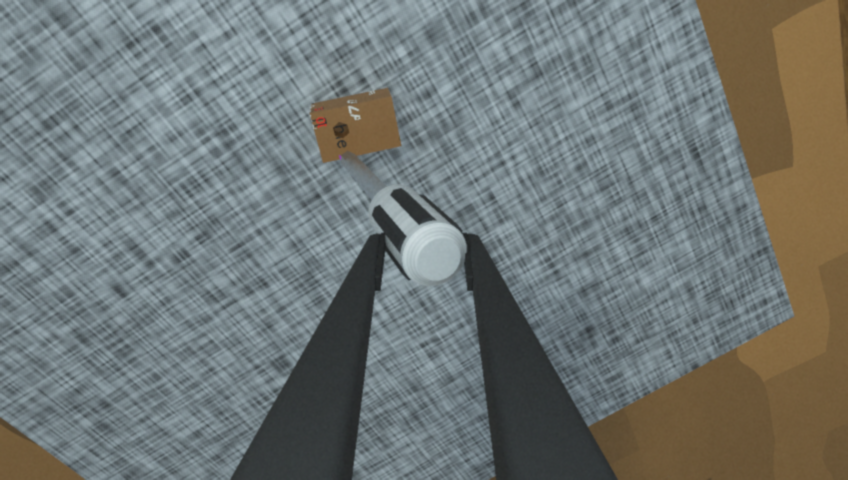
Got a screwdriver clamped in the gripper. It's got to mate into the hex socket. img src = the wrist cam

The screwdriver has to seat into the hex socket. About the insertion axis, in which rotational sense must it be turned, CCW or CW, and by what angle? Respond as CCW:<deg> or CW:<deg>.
CCW:10

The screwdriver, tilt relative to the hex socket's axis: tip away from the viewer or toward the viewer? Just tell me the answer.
away

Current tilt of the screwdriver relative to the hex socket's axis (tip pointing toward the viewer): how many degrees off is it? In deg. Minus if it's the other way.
-4

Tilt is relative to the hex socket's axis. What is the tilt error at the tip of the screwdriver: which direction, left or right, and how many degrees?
Left, 11°

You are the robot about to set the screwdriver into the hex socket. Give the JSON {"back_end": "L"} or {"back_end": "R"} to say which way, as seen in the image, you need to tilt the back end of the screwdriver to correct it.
{"back_end": "L"}

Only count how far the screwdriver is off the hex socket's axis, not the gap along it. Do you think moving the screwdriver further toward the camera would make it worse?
No

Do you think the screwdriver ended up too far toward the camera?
No

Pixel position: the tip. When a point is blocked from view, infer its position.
[347, 158]

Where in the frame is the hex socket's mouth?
[341, 130]

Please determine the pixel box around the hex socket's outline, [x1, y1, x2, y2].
[333, 122, 349, 138]

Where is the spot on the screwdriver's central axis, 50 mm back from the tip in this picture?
[377, 191]

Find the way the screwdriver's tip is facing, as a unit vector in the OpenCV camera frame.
[-0.33, -0.36, 0.88]

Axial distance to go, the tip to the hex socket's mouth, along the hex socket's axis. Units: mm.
Can't tell exactly when looking along the axis: about 0 to 15 mm. A side view would help.

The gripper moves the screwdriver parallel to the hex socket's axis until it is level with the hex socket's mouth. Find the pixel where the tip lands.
[347, 153]
